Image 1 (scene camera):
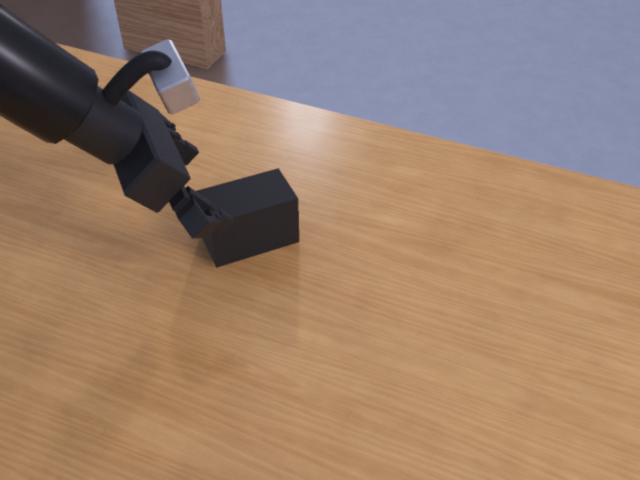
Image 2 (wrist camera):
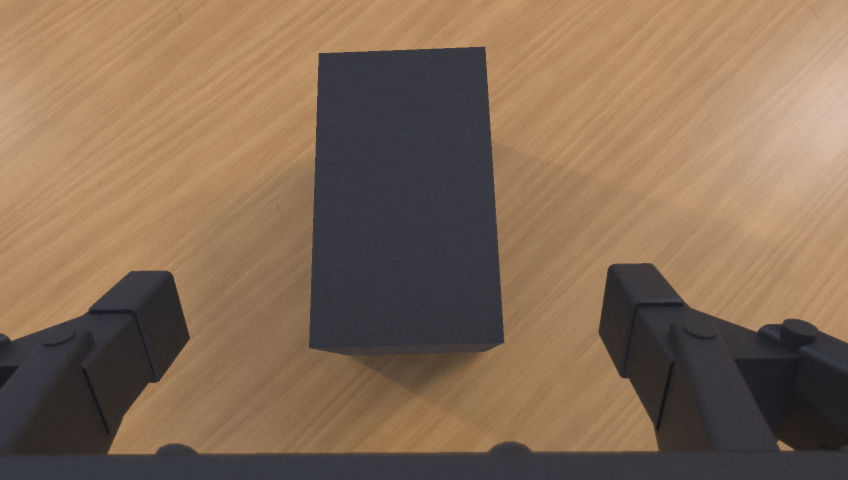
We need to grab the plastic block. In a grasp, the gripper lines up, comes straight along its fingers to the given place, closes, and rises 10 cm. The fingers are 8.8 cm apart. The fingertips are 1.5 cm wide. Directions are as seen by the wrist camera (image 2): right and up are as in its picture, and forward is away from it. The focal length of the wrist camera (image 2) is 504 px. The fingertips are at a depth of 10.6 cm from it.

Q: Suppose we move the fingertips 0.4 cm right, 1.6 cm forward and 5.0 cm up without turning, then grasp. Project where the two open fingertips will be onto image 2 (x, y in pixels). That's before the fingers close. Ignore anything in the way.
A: (230, 92) and (595, 83)

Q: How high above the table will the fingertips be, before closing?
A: 6.6 cm

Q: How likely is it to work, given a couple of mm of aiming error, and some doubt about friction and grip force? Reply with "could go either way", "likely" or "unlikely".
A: unlikely
